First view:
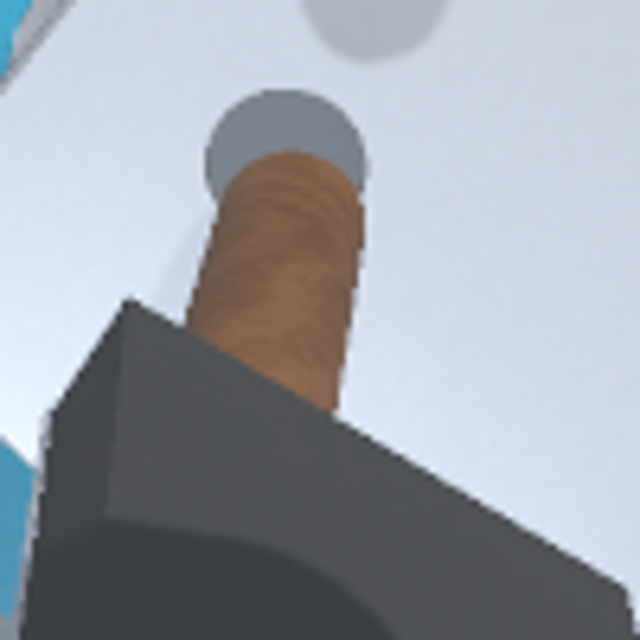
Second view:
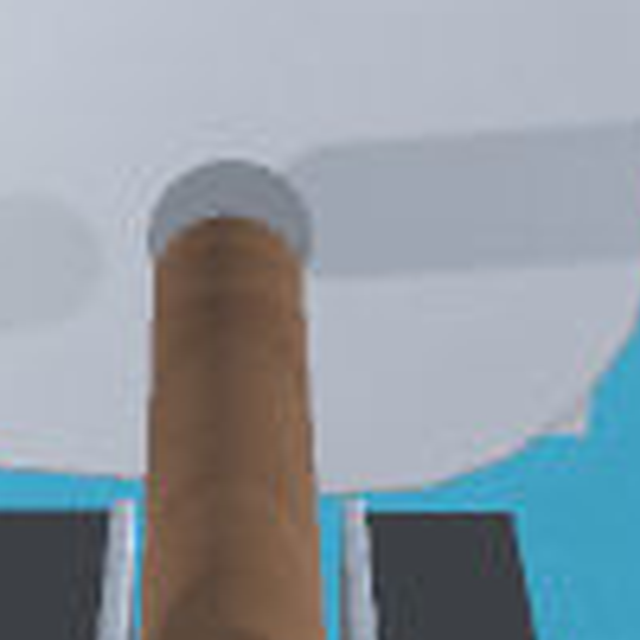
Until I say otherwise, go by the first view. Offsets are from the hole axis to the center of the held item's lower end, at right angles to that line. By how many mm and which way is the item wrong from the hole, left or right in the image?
1 mm right
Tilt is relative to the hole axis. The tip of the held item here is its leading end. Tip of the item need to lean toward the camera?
Yes
